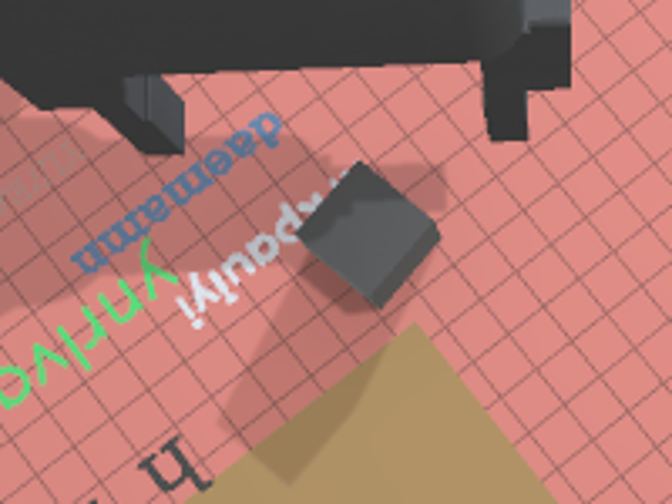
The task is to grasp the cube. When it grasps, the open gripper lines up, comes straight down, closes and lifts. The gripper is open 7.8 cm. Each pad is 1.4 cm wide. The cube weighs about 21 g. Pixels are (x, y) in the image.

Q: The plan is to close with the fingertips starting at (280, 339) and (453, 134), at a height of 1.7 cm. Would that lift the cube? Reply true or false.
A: true
